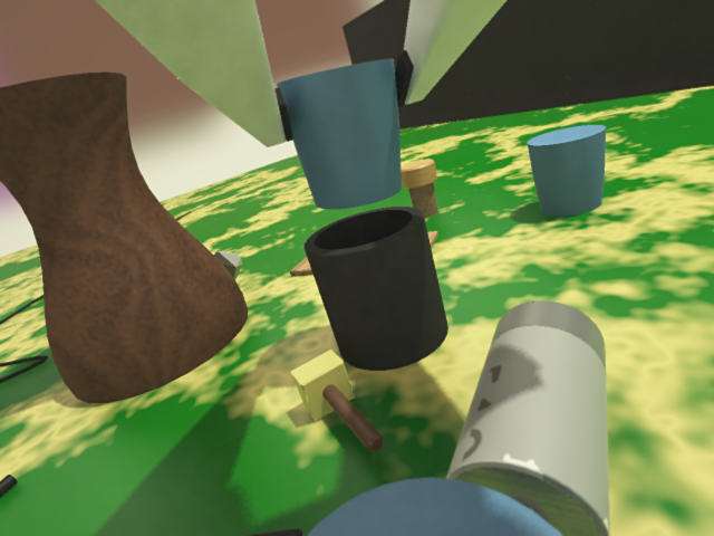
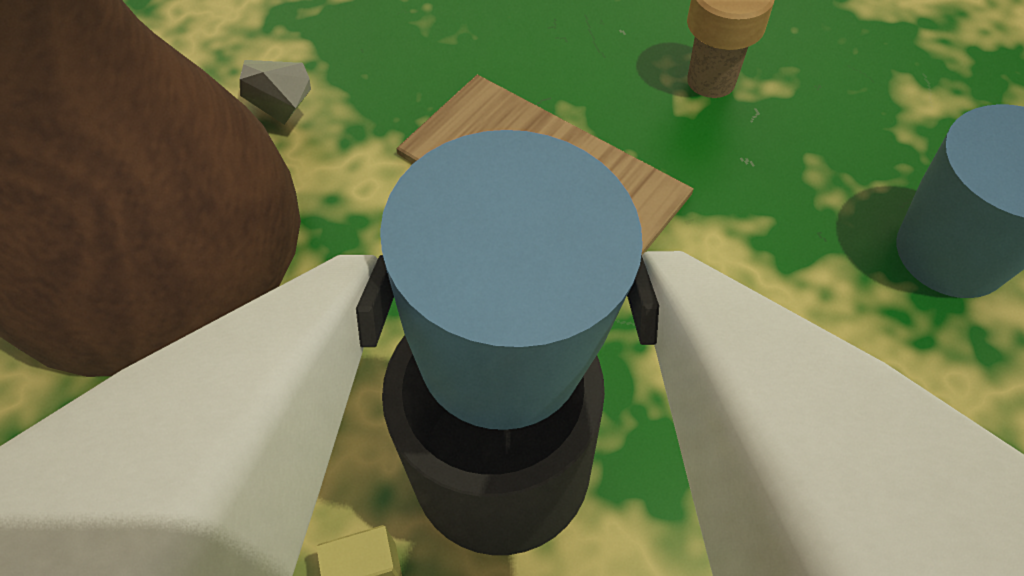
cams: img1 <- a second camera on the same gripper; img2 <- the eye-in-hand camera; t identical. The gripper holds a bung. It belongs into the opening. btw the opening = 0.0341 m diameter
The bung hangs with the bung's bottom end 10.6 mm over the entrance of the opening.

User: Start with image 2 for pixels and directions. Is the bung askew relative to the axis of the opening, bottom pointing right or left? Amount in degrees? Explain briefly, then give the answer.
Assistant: Bottom at (501, 351)
30 mm back along its center line: (509, 259)
If it were straight, that would be at (493, 255)
The difference has a component of 15.4 px right
At about 6.95 px/mm, that's 15.4 / 6.95 = 2.2 mm
Its rear end leans asin(2.2 / 30) = 4° that way, so its bottom points left
Answer: Left, 4°
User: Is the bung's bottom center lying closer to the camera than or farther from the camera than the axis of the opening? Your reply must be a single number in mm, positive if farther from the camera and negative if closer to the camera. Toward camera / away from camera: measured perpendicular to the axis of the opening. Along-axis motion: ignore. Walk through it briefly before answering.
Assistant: Image 2: bottom at (501, 351), opening at (493, 385)
Image 1: bottom at (358, 195), opening at (362, 228)
Let g be the gap along the axis, d the offset away from image 2's camera, and s the offset to the right in image 2
s ≈ 2.1 mm
In image 2 it looks 5.9 mm out along the axis: 0.42 g + 0.91 d - 0.02 s = 5.9
In image 1 it looks 10.8 mm out along the axis: 0.96 g + 0.28 d + 0.07 s = 10.8
Solving: g = 10.6 mm, d = 1.6 mm
Answer: 1.6
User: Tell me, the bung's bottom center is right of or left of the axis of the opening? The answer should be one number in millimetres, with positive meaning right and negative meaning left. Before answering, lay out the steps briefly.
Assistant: Bottom at (501, 351), opening at (493, 385)
Gap along the axis ≈ 10.6 mm
Pushed straight in, it lands at (503, 376)
Its miss has a component of 10.9 px right
Scale that way ≈ 5.33 px/mm
Offset = 10.9 / 5.33 = 2.0 mm
Answer: 2.0
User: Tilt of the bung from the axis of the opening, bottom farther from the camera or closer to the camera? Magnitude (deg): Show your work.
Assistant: If it were straight, the bung would be seen about 27° from end-on
It's seen about 26° from end-on
Its rear end leans 27 - 26 = 1° closer to the camera, so its bottom points farther from the camera
Answer: Farther, 1°
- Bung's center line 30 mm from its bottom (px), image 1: (339, 99)
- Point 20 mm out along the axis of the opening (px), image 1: (346, 170)
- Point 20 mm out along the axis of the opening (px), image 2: (487, 334)
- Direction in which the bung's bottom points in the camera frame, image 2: [-0.06, 0.51, 0.86]
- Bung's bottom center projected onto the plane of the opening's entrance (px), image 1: (366, 225)
